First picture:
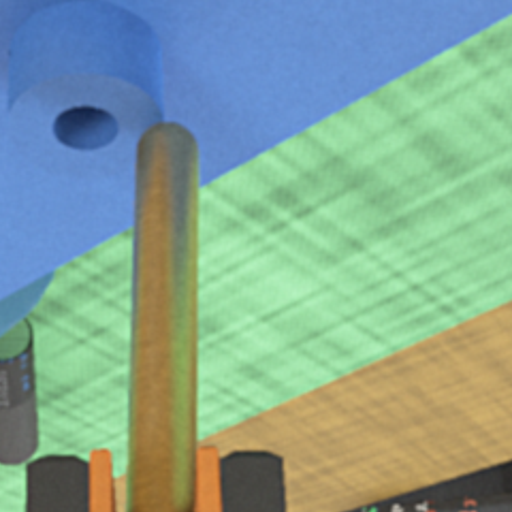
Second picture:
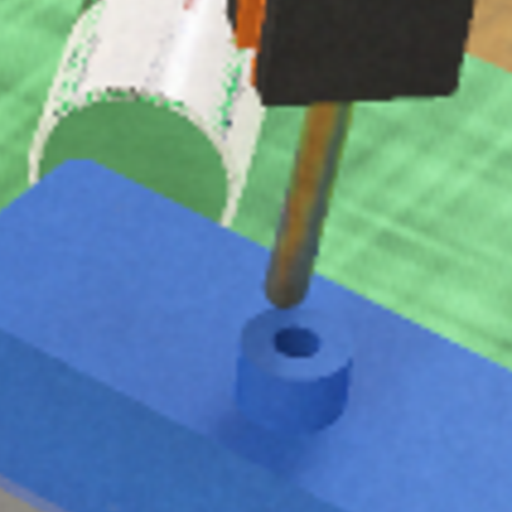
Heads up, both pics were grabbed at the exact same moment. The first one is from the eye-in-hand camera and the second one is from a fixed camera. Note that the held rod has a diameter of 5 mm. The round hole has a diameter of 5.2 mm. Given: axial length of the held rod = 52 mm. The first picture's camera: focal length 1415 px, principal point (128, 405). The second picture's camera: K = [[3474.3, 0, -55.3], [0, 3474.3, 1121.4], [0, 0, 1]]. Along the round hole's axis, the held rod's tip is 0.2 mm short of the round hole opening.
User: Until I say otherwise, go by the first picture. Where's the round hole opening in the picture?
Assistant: (85, 128)
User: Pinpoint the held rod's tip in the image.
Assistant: (167, 127)
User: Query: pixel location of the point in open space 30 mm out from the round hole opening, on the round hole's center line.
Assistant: (84, 468)
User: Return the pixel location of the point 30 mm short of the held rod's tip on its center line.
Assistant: (161, 485)
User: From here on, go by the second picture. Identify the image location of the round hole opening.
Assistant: (296, 342)
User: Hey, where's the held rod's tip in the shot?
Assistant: (282, 303)
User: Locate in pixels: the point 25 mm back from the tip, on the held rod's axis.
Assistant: (328, 114)
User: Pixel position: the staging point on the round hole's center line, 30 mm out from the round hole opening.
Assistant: (325, 108)
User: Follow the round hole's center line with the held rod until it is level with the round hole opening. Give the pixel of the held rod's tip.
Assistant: (281, 304)
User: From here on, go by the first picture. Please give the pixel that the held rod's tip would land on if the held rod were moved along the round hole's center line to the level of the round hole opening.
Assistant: (167, 125)
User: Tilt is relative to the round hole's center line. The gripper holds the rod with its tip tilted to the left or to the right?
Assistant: The tip is tilted to the right.
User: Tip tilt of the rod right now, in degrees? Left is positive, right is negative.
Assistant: -2°
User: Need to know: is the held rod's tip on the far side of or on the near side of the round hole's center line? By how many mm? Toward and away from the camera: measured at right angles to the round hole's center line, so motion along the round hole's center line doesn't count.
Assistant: Near side, 0.2 mm
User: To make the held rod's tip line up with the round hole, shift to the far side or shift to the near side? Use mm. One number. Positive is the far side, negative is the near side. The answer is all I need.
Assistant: 0.2
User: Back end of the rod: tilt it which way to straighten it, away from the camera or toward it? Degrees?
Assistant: Toward the camera, 5°
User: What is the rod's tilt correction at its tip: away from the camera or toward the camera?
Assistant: The tip needs 5° away from the camera.
